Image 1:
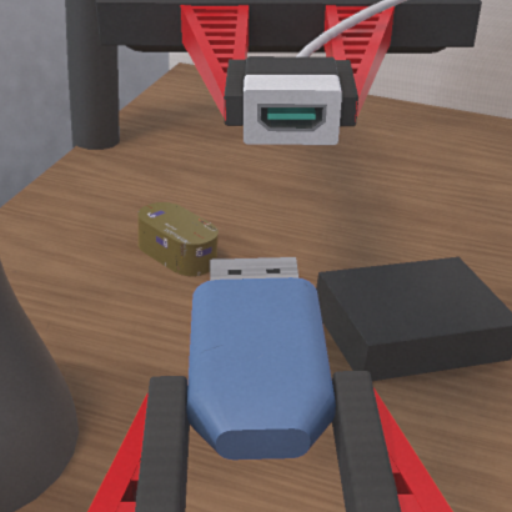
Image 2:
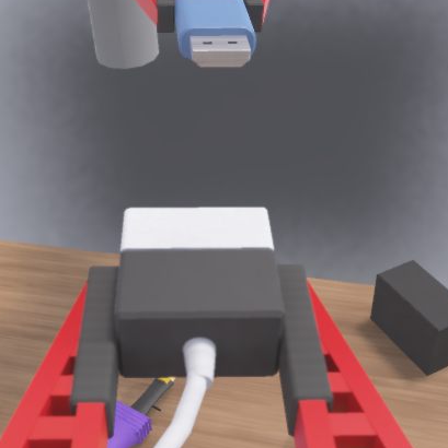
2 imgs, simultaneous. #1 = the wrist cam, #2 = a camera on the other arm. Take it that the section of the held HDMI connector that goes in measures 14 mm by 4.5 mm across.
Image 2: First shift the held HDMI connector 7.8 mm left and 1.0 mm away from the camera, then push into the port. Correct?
No. Tilt the held HDMI connector's rear end 3° right, pivoting on its tip. Then make that move, and slide it straight in.
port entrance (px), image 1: [291, 117]
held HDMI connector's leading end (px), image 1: [253, 269]
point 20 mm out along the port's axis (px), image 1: [293, 154]
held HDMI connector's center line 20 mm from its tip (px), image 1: [257, 343]
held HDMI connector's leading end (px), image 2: [221, 58]
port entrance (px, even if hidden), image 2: [195, 240]
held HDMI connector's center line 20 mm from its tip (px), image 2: [213, 27]
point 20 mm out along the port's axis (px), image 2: [193, 174]
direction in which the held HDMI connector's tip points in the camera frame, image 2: [0.07, 0.63, -0.77]
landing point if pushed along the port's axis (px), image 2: [242, 232]
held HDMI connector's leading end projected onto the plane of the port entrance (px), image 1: [259, 110]
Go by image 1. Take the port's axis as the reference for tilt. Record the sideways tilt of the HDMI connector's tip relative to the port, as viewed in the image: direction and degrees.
Left, 3°
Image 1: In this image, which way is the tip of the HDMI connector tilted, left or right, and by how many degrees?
Left, 3 degrees
